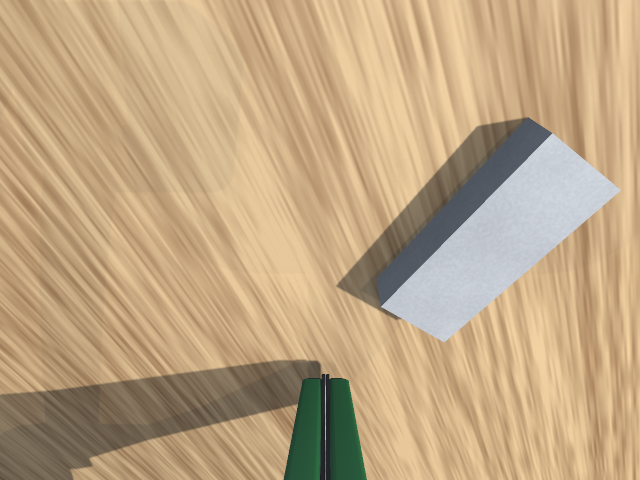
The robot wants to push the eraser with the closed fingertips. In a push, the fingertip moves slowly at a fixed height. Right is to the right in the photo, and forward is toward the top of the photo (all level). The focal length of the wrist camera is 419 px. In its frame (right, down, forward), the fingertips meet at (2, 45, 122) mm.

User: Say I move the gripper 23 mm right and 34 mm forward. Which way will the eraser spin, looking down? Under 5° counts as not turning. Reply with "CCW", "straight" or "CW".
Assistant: straight
